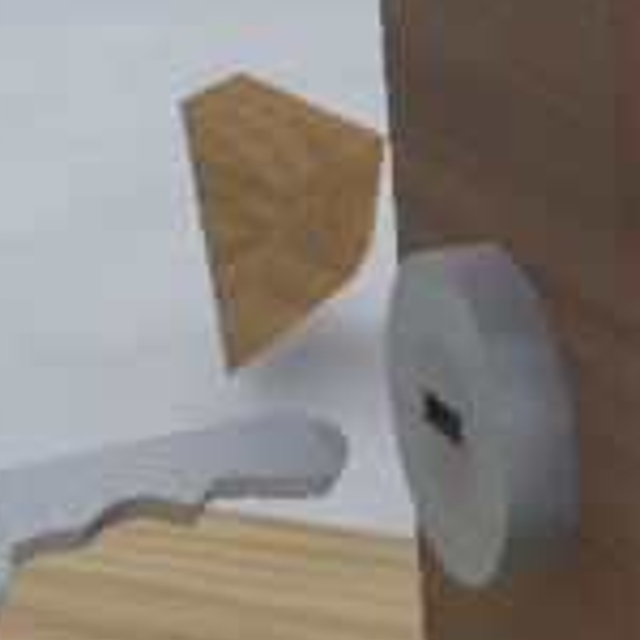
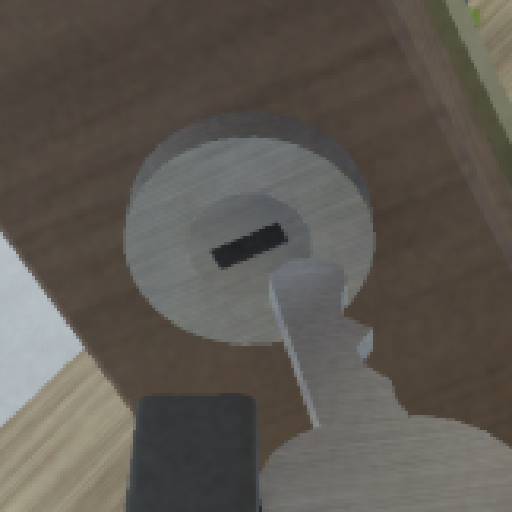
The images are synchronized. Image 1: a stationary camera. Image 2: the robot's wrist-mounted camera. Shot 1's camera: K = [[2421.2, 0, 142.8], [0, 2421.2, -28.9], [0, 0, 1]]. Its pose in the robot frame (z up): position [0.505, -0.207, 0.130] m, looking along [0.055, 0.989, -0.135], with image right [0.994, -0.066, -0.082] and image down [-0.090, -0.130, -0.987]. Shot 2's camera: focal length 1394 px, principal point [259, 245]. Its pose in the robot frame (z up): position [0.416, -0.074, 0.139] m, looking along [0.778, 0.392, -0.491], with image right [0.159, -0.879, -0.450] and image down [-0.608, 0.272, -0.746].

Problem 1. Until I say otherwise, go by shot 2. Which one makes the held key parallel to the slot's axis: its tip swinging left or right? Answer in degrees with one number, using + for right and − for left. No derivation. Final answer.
+9

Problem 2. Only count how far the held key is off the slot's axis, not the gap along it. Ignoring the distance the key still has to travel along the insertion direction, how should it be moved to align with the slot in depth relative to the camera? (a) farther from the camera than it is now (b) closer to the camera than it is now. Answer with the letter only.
a

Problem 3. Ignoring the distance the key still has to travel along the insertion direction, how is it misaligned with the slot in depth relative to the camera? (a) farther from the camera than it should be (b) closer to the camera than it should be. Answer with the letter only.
b

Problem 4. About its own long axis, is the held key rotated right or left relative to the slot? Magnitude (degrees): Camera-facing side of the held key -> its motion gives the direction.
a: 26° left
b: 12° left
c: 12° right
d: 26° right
d

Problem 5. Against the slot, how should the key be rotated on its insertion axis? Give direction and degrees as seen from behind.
Anticlockwise 26°

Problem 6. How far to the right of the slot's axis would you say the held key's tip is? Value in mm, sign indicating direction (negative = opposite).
+5.7

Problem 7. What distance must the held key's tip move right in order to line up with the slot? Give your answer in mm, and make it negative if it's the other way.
-5.7

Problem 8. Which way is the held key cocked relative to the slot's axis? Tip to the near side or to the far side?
Far side

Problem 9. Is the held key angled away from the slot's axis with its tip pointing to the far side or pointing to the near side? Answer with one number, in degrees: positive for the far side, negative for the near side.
+5
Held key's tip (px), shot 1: [340, 445]
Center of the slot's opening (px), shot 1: [443, 418]
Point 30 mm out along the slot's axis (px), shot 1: [98, 474]
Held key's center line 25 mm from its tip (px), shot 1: [54, 509]
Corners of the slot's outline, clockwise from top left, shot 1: [423, 387], [460, 416], [463, 450], [426, 420]
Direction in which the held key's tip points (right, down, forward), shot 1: [0.91, -0.12, 0.41]
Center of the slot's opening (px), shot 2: [249, 246]
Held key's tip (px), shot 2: [302, 268]
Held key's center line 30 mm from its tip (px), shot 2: [367, 434]
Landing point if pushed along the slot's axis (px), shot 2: [299, 210]
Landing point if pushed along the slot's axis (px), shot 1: [473, 423]
